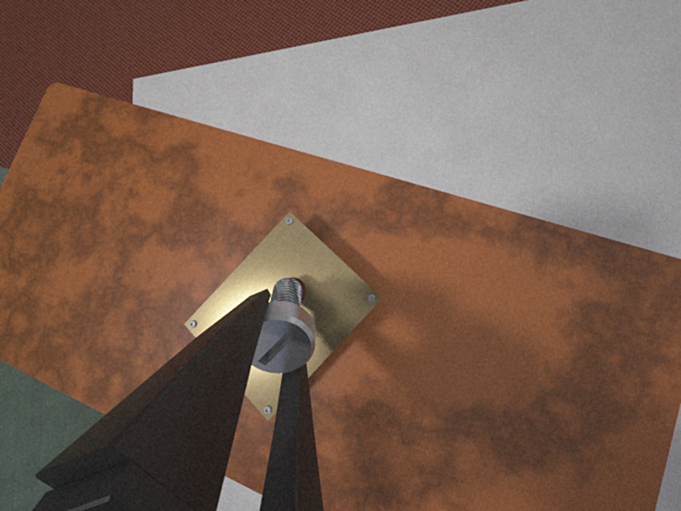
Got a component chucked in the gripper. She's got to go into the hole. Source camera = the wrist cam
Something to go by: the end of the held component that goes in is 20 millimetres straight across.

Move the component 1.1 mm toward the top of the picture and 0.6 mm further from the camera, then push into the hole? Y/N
No. That move goes the wrong way. Swing the component's tail end 31° toward the top of the picture and 13° further from the camera, pivoting on its tip. Shift the component 1.1 mm toward the bottom of the picture and 0.6 mm further from the camera. Then slide it straight in.
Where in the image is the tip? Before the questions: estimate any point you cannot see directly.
x=287, y=289
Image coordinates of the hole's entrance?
x=292, y=291
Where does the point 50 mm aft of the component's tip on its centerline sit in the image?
x=279, y=338
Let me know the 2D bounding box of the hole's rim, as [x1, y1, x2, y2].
[278, 277, 305, 305]
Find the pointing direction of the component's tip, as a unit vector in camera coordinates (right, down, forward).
[-0.08, -0.40, 0.91]
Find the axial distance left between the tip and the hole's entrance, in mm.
12.3 mm
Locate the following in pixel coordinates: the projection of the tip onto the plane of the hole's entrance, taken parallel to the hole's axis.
x=293, y=289
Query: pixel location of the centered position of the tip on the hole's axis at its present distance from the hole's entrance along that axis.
x=287, y=291
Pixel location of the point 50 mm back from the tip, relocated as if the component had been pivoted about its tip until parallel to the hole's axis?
x=257, y=289
